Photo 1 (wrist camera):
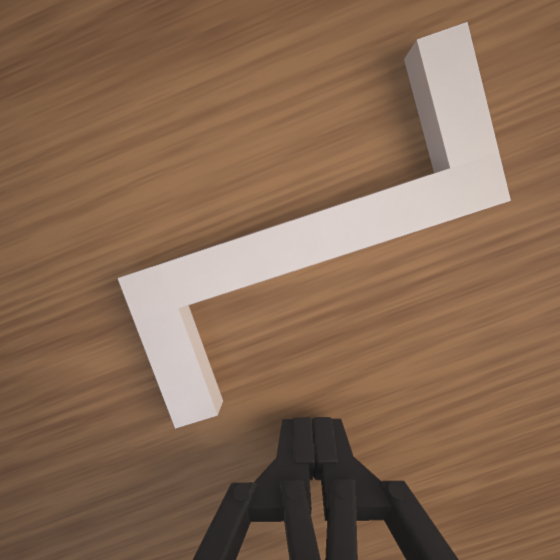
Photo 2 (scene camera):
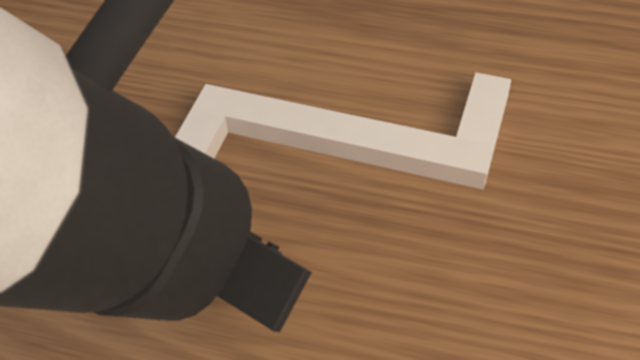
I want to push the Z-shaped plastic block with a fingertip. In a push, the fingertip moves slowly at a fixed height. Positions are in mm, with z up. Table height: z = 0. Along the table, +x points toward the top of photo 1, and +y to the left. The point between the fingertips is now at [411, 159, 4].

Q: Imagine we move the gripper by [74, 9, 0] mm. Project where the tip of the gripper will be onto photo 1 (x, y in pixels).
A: [285, 220]

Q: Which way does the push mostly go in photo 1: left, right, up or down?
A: up

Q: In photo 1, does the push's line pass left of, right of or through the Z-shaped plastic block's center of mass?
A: Left of it

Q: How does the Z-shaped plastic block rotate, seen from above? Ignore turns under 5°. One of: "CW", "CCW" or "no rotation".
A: CW
